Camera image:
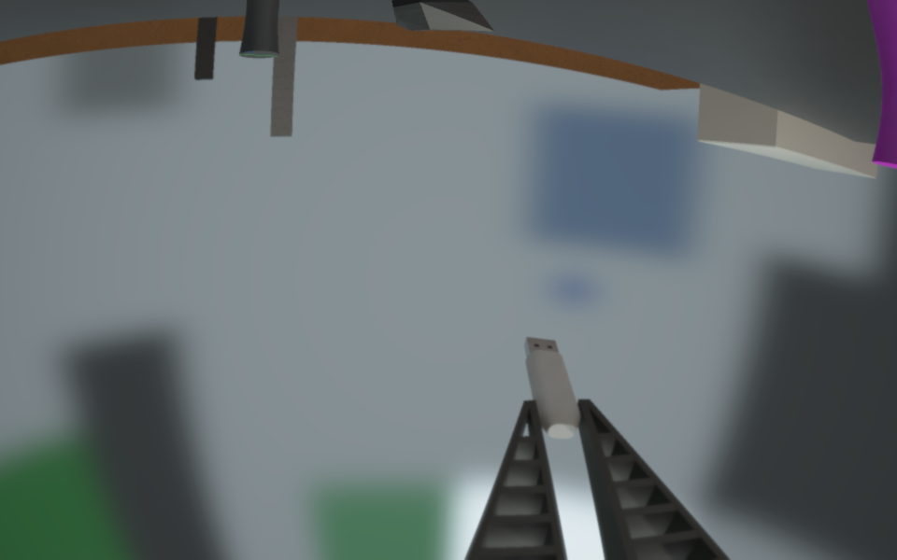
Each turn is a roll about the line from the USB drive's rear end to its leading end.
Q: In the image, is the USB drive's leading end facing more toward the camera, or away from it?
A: away
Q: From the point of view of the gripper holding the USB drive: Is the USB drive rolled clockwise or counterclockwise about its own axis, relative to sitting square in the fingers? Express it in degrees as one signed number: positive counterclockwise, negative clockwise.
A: -8.6
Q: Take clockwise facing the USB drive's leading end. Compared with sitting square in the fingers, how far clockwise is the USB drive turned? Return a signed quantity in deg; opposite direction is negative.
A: -8.6
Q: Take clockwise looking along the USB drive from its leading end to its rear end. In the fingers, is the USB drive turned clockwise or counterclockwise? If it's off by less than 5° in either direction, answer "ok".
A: counterclockwise
